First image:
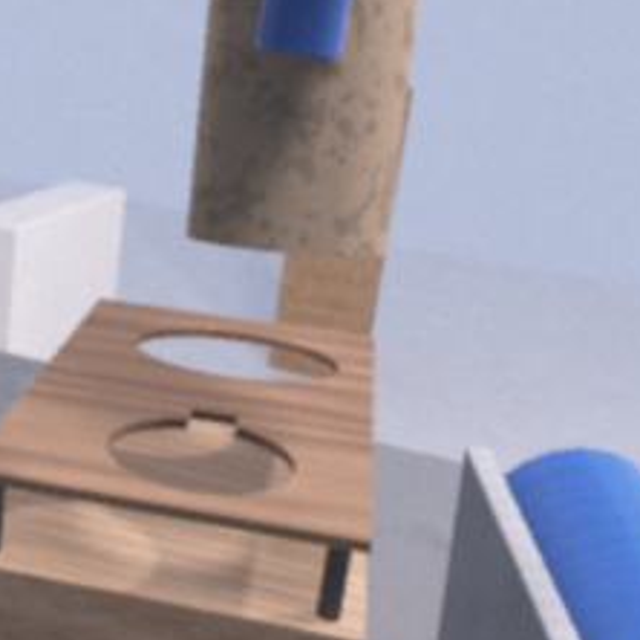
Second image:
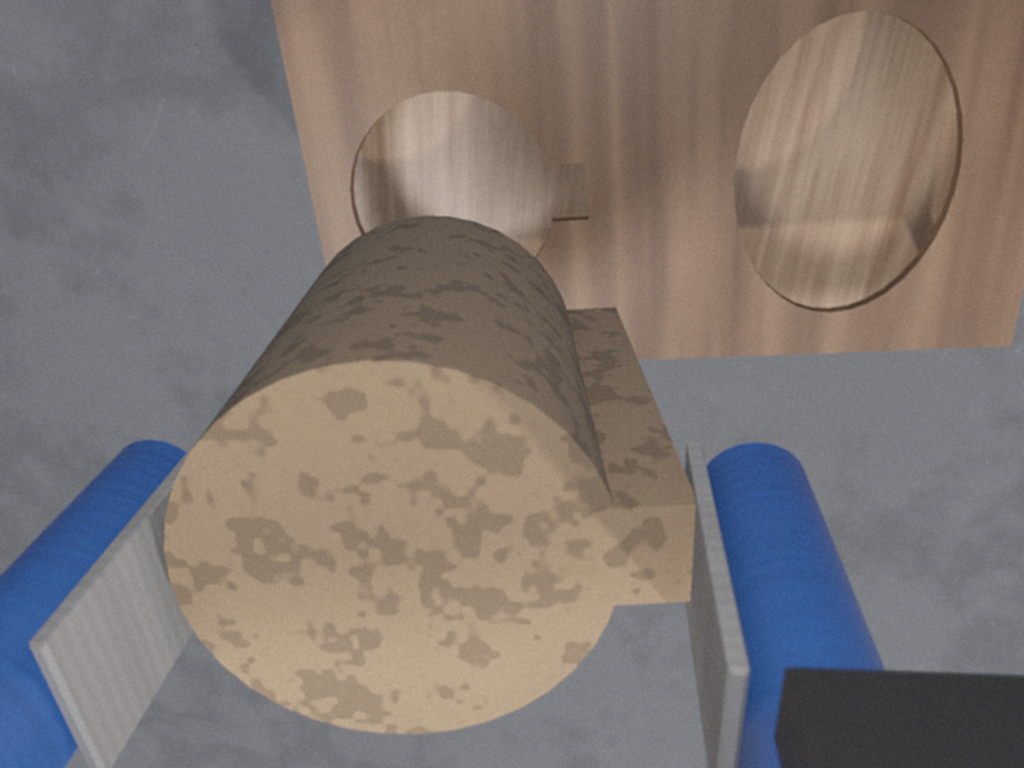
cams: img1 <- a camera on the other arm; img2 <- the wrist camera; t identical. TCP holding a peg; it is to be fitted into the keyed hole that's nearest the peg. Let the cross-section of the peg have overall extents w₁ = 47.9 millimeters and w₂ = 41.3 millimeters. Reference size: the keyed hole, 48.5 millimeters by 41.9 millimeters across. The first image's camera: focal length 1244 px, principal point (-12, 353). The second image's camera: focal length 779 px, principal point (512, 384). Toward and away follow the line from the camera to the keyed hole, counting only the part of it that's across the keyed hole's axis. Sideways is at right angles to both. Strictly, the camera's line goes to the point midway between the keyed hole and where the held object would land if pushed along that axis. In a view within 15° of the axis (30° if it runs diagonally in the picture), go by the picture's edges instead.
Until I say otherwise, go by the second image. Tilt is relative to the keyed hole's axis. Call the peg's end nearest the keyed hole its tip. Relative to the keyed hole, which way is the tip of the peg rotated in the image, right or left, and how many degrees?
Left, 5 degrees

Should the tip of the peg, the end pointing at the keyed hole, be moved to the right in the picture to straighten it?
Yes

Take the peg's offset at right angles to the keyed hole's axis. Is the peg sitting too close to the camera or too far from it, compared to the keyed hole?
Too far

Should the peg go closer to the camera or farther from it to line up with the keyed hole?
Closer

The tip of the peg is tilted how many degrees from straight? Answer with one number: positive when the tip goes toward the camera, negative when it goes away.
-6°

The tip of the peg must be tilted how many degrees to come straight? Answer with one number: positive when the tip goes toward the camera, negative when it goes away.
+6°

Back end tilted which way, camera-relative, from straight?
Toward the camera.

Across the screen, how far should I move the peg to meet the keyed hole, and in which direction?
11.0 mm to the left

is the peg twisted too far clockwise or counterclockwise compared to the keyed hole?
clockwise
